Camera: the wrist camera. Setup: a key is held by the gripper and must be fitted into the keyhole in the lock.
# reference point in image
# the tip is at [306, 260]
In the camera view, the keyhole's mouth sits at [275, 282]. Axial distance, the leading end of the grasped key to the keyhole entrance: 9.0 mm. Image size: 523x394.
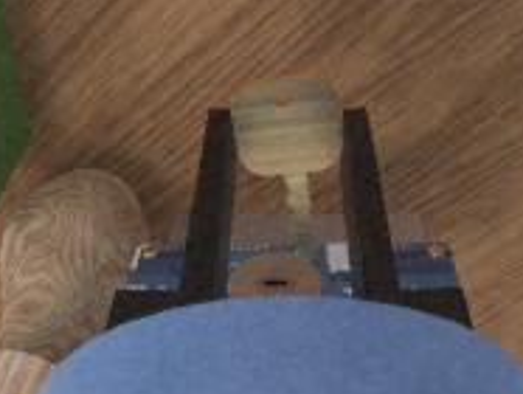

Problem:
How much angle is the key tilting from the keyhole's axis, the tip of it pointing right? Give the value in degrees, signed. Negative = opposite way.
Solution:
5

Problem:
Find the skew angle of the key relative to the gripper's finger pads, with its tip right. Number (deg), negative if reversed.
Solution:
6

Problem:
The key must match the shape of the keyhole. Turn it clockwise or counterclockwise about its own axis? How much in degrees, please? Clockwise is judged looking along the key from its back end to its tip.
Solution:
Hard to tell from this view: probably between 35 deg clockwise and 9 deg counterclockwise. A closer look or another angle would help.

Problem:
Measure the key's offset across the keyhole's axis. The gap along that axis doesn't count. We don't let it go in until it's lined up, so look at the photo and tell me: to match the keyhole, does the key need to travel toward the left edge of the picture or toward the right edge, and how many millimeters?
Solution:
Toward the left edge, 9 mm

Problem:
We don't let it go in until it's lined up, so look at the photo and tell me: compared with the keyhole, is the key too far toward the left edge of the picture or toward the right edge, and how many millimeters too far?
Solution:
Toward the right edge, 9 mm
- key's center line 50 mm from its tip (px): [285, 112]
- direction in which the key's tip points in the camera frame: [0.13, 0.86, 0.50]
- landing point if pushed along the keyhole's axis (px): [306, 282]
